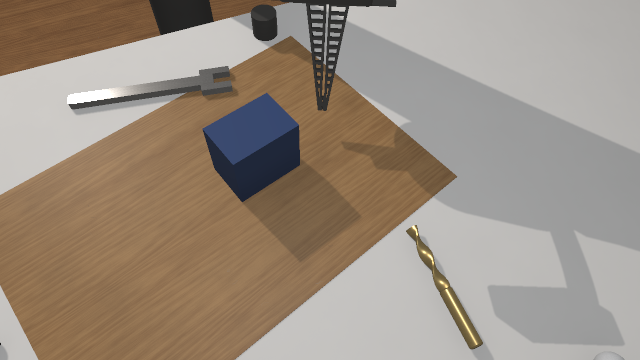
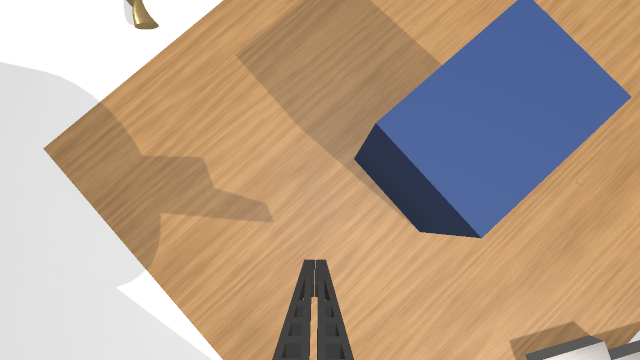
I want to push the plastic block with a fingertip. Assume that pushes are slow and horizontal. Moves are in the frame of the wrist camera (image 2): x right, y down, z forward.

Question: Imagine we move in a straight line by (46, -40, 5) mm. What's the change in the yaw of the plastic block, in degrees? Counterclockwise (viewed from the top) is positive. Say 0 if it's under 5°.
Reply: 0
